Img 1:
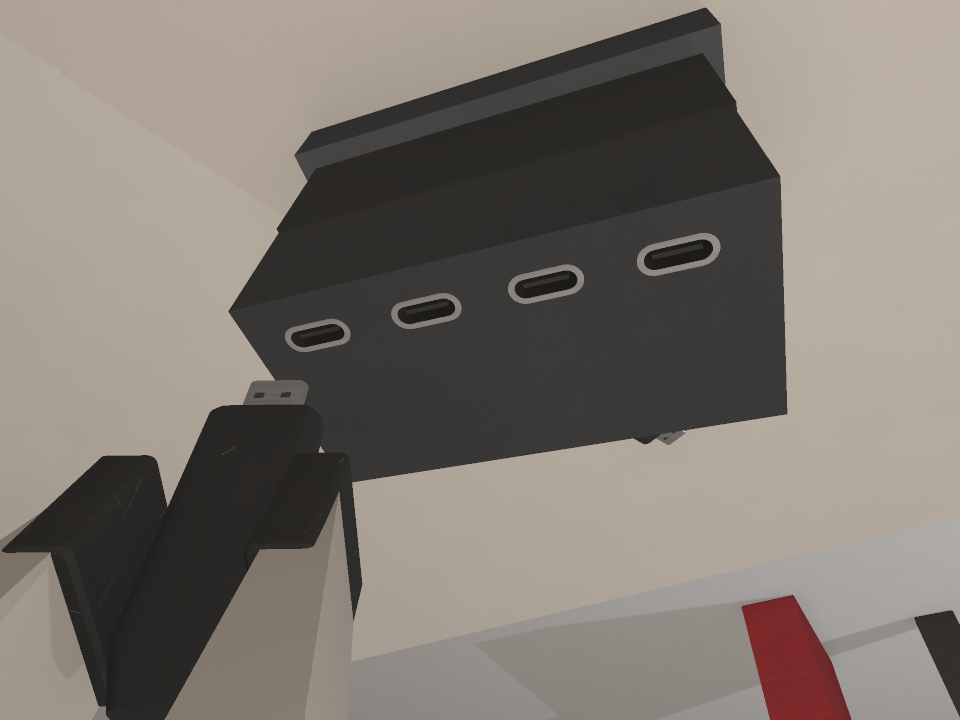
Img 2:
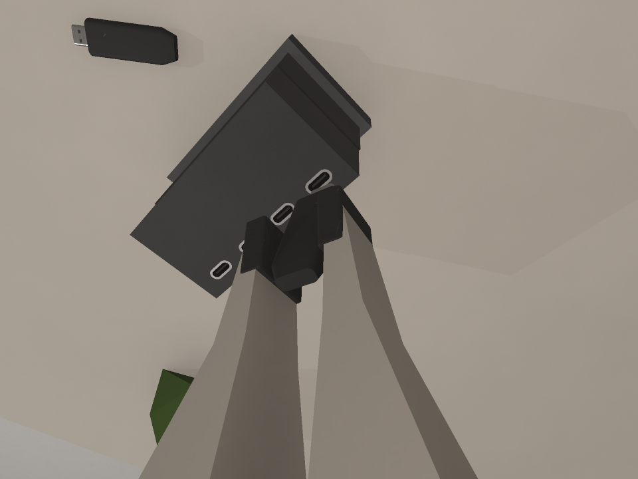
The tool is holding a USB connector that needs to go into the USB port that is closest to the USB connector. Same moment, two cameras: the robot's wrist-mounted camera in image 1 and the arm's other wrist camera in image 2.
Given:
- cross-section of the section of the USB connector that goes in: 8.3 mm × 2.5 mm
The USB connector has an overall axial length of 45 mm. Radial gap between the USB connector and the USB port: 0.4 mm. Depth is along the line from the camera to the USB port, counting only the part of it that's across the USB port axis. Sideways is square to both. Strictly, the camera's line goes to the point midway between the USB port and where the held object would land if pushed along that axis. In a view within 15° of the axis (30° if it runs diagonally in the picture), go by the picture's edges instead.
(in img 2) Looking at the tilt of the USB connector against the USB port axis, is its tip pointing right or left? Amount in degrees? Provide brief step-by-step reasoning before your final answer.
Tip at [322, 189]
30 mm back along its center line: [306, 243]
If it were straight, that would be at [315, 240]
The difference has a component of 8.1 px left
At about 3.92 px/mm, that's 8.1 / 3.92 = 2.1 mm
Its tail end leans asin(2.1 / 30) = 4° that way, so its tip points right
Final answer: Right, 4°
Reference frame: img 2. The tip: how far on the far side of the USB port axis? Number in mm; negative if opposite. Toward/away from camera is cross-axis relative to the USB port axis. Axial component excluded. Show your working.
Img 2: tip at [322, 189], USB port at [318, 181]
Img 1: tip at [279, 385], USB port at [317, 335]
Let g be the gap along the axis, d the offset away from img 2's camera, and s the offset to the right in img 2
s ≈ 1.7 mm
In img 2 it looks 2.3 mm out along the axis: 0.42 g + 0.91 d - 0.01 s = 2.3
In img 1 it looks 8.7 mm out along the axis: 0.67 g - 0.74 d - 0.11 s = 8.7
Solving: g = 10.6 mm, d = -2.4 mm
Final answer: -2.4
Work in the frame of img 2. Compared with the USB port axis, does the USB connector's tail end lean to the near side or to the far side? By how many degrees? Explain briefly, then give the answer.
If it were straight, the USB connector would be seen about 26° from end-on
It's seen about 29° from end-on
Its tail end leans 29 - 26 = 3° to the far side, so its tip points to the near side
Final answer: Far side, 3°
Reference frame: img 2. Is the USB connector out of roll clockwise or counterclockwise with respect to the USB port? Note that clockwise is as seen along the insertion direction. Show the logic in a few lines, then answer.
Across its tip, its midline runs from [311, 194] to [334, 185]
Matched to the USB port, that would run from [313, 197] to [332, 182]
So it's rolled about 17° clockwise
Final answer: Clockwise
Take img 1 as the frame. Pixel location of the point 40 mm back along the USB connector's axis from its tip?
[183, 666]
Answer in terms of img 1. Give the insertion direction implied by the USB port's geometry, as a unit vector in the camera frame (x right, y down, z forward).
[0.07, -0.64, 0.76]
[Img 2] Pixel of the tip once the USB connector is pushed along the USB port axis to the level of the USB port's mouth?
[324, 176]
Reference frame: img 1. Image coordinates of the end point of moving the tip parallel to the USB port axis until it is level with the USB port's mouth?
[301, 339]
